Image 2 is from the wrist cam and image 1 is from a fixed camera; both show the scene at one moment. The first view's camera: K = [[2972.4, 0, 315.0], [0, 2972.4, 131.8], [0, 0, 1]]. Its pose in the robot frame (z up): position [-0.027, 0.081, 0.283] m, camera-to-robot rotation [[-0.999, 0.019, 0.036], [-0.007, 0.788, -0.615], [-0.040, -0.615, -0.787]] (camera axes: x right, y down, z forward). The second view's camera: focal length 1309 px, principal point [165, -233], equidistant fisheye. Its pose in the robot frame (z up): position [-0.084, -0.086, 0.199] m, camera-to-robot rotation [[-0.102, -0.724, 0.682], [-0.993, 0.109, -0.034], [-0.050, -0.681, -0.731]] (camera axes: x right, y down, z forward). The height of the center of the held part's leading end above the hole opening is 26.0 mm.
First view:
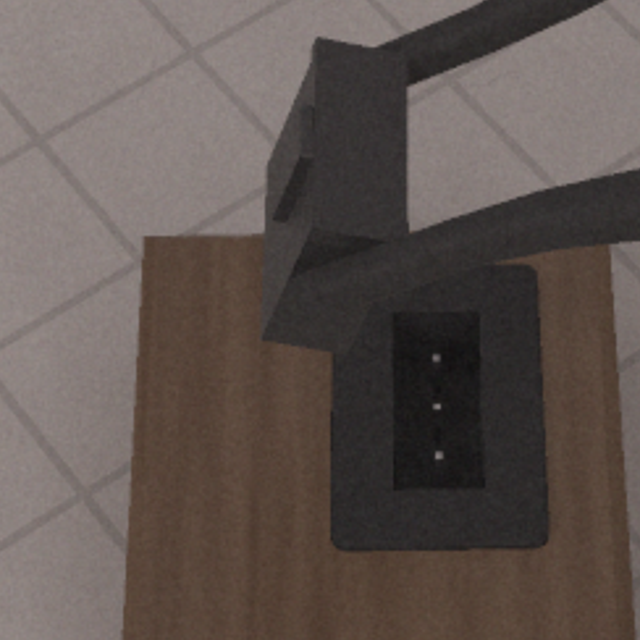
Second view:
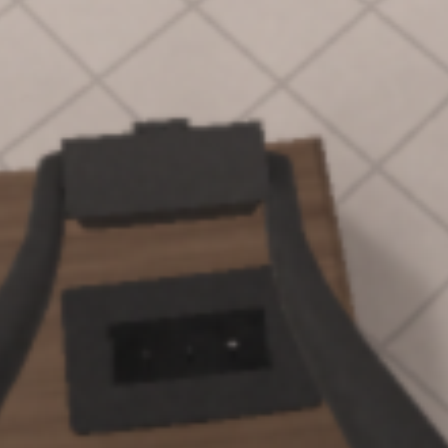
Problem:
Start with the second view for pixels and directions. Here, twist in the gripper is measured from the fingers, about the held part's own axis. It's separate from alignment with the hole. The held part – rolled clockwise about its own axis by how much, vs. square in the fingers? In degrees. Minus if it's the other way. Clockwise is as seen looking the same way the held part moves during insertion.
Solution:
-6

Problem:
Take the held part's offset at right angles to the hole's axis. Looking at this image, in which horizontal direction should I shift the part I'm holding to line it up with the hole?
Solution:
To the right.

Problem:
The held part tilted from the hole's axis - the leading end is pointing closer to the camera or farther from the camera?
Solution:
farther

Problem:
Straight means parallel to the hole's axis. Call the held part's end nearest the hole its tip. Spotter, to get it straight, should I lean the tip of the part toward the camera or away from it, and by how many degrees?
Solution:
Toward the camera, 18°

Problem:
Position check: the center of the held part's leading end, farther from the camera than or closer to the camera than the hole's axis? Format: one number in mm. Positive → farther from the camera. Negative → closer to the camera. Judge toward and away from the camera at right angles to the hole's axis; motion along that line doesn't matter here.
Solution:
12.6

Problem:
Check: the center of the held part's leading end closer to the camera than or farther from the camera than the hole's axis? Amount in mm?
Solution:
12.6 mm farther
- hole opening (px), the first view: [437, 398]
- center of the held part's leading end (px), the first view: [305, 260]
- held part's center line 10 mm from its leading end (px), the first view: [333, 199]
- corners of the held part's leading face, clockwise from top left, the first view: [265, 167], [348, 182], [346, 357], [259, 341]
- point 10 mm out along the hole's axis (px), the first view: [436, 344]
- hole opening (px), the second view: [189, 346]
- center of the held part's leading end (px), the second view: [165, 190]
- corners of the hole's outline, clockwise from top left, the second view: [107, 324], [263, 306], [272, 367], [112, 386]
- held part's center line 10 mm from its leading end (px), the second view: [165, 180]
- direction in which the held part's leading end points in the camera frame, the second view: [0.00, 0.43, 0.90]
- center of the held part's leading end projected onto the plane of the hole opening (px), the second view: [174, 264]
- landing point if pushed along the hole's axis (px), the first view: [315, 406]
